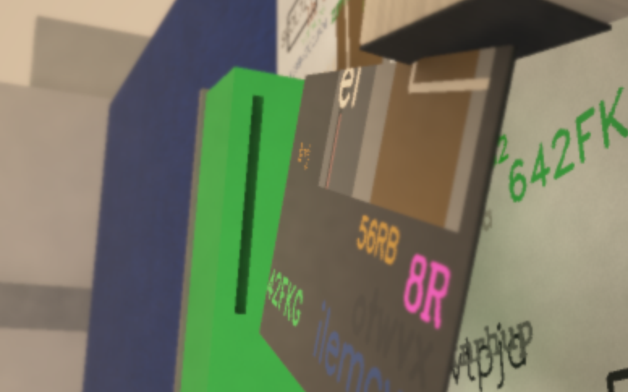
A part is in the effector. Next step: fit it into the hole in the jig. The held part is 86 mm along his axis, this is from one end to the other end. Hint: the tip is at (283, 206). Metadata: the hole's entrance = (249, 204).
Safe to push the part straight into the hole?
Not yet. Tilt the part's tail end 3.2° right and 9.8° up in the image, pivoting on its tip. Turn it 3.0° counterclockwise, as seen from its tail end. Shift the part 3 mm right and 3 mm up in the image. Then push it straight in.
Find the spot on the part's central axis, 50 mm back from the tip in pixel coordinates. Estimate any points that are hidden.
(360, 243)
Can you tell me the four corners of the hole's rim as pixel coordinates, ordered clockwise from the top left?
(253, 94), (264, 96), (245, 314), (234, 313)
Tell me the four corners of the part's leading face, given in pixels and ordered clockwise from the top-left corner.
(304, 82), (308, 82), (264, 326), (260, 326)
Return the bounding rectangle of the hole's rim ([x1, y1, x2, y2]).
[234, 94, 264, 314]
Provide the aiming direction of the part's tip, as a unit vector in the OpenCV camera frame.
[-0.35, -0.16, 0.92]
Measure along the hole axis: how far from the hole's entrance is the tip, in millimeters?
Hard to tell when looking along the axis: probably 32 to 54 mm. A side view would settle it.
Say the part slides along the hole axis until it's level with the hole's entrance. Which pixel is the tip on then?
(236, 215)
